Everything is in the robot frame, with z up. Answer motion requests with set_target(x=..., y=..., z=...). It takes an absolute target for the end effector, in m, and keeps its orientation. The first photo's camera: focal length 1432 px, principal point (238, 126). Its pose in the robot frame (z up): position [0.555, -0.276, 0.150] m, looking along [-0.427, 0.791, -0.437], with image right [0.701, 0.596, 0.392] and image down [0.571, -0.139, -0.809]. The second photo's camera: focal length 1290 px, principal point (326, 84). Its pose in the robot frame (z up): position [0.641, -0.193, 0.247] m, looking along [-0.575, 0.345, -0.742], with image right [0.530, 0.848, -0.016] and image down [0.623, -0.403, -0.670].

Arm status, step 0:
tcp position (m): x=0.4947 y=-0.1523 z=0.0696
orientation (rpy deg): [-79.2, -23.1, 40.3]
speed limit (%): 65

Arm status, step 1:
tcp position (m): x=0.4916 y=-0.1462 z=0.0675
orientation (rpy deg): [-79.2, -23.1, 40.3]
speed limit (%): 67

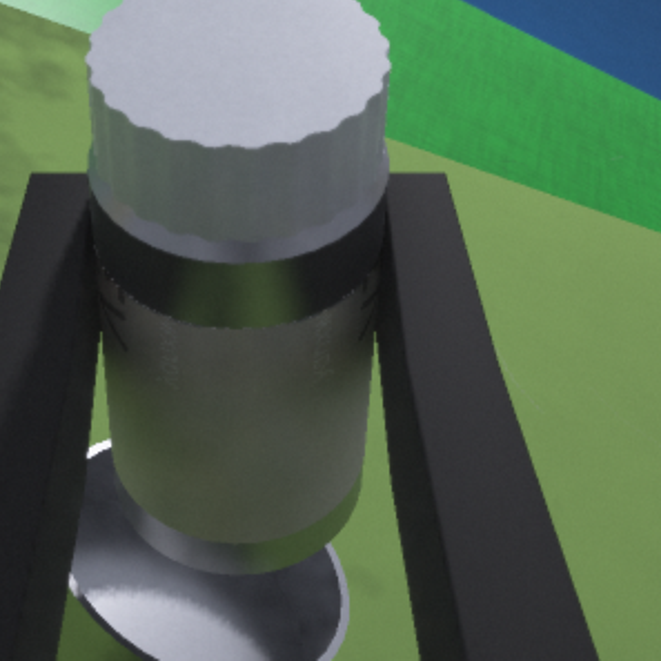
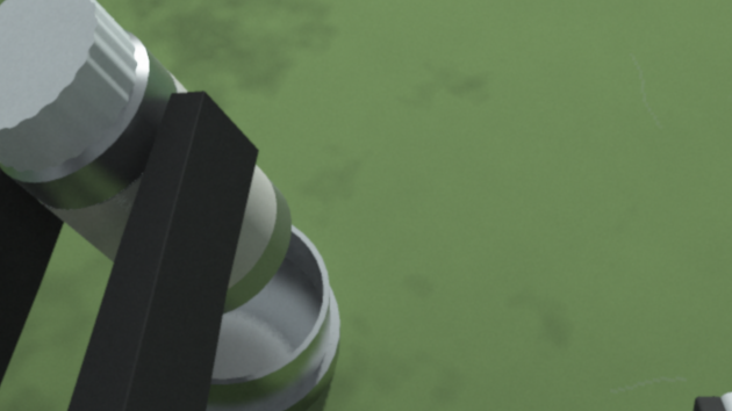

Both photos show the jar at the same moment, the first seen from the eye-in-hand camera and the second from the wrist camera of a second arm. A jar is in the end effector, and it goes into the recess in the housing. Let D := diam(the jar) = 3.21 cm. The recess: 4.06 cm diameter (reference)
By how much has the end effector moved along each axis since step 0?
x=-0.0031 y=0.0061 z=-0.0021
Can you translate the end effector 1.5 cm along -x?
set_target(x=0.4766, y=-0.1462, z=0.0675)
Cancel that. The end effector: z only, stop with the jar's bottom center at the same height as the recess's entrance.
set_target(x=0.4916, y=-0.1462, z=0.0554)
